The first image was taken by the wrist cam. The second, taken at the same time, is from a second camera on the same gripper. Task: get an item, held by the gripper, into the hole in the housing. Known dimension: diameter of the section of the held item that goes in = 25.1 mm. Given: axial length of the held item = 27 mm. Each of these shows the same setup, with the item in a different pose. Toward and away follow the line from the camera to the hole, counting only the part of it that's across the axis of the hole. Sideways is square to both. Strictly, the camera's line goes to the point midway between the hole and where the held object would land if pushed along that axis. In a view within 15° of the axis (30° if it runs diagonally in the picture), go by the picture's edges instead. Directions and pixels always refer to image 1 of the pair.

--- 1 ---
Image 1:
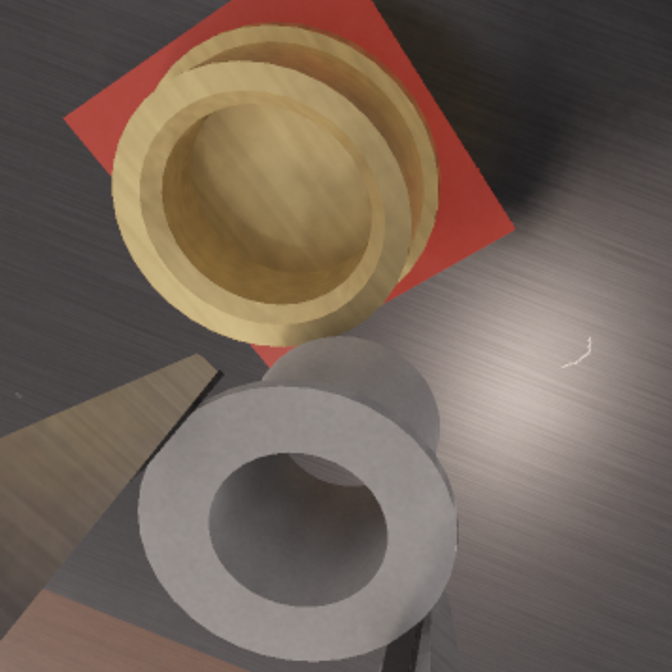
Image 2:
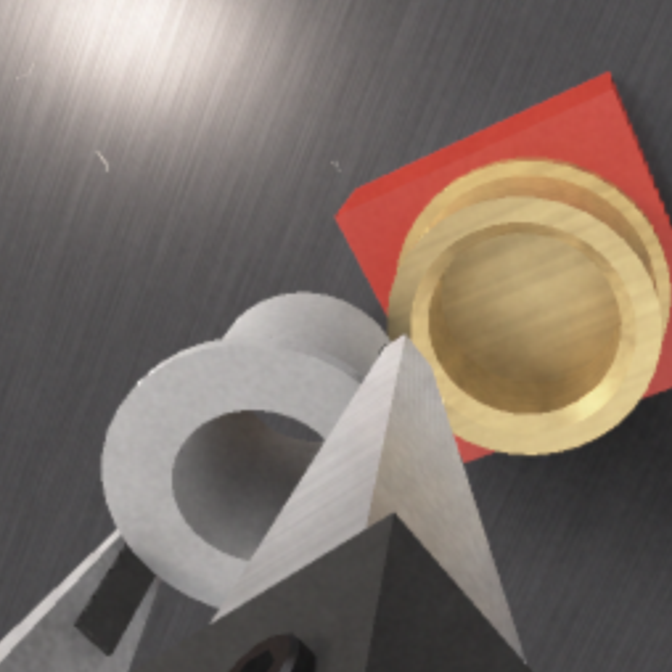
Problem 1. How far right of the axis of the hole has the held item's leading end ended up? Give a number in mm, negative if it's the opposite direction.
21.7
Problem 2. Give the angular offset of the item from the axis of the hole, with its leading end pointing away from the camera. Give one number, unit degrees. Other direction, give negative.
6.2
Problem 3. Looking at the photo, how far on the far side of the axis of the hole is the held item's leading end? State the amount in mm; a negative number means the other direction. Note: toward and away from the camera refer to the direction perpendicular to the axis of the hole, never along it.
19.3

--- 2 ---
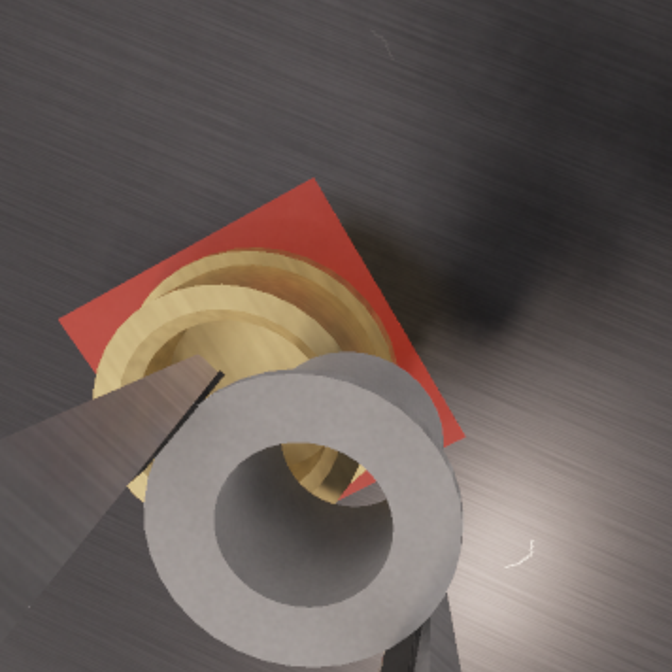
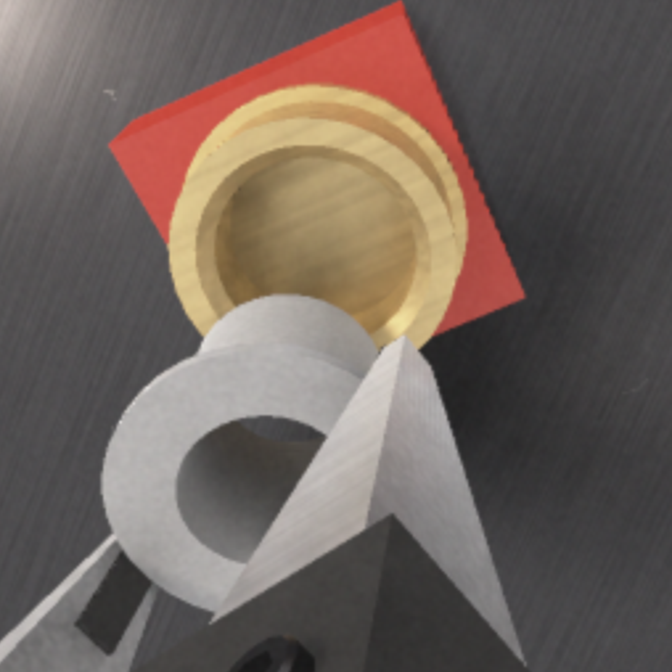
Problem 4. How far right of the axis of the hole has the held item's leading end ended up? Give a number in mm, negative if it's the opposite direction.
16.7
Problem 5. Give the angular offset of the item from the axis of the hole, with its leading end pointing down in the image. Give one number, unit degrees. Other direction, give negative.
2.4
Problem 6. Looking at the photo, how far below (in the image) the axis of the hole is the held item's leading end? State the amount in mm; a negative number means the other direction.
2.8

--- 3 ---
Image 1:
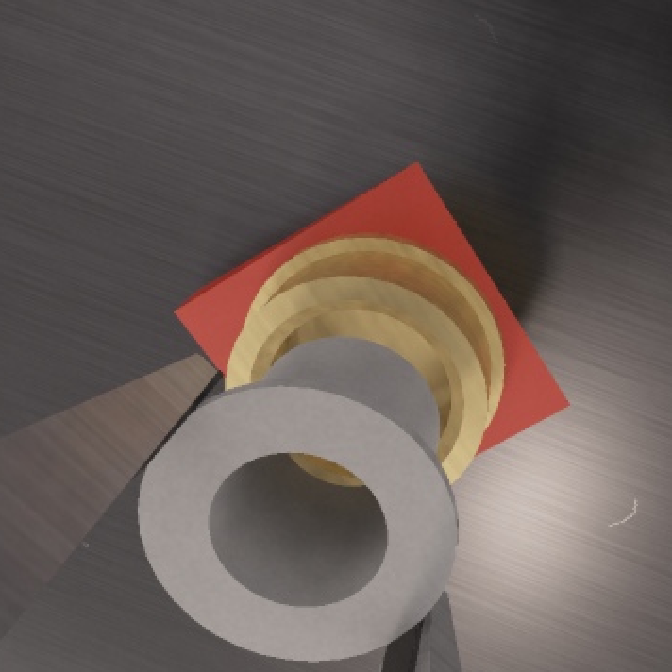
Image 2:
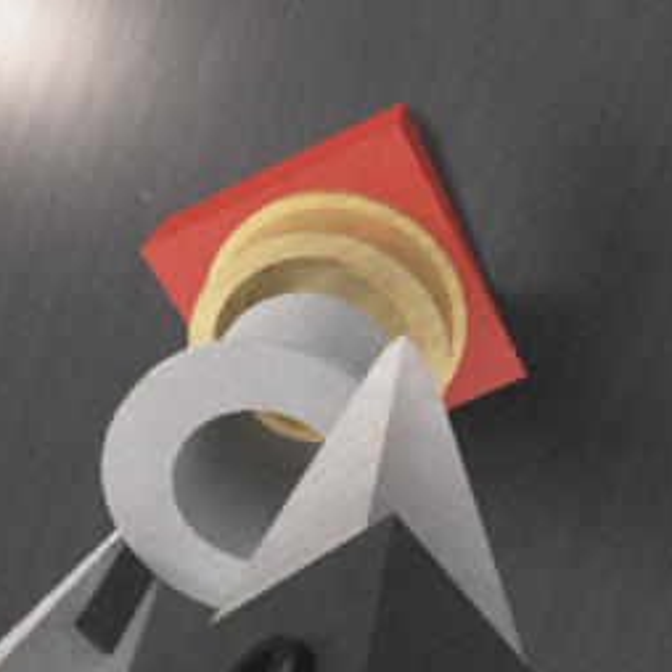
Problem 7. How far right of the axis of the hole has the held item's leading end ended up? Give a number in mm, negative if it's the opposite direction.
0.0
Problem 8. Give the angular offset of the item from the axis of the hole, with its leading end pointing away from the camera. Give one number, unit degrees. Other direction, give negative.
0.0
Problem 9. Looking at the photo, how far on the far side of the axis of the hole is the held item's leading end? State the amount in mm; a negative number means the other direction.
0.0
